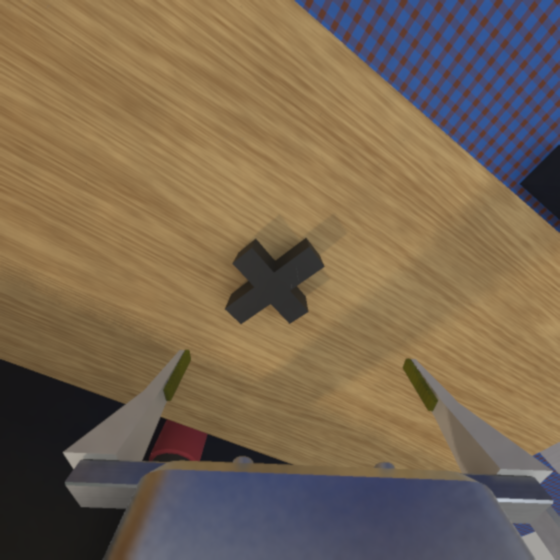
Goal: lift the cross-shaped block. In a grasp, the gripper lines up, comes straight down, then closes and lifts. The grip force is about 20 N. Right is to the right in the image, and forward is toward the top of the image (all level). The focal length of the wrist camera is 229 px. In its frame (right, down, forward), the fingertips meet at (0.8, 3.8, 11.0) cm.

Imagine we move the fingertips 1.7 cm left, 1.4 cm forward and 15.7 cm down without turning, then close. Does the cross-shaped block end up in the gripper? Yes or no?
No

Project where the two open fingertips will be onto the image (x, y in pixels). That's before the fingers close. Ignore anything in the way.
(226, 238) and (321, 241)

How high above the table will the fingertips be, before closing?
1.0 cm
